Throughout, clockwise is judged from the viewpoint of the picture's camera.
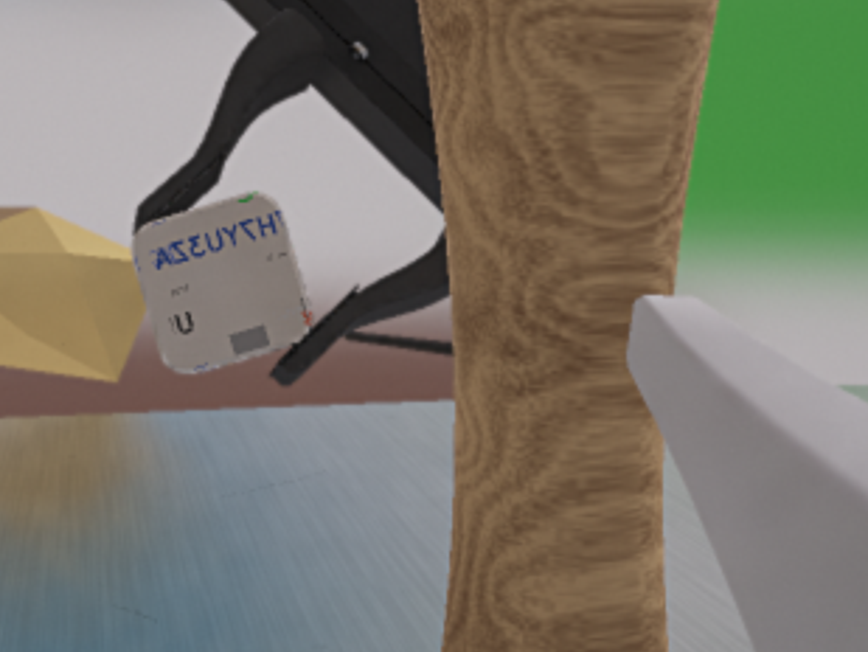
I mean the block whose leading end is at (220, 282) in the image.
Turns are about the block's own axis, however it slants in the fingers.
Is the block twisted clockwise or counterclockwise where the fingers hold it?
Clockwise
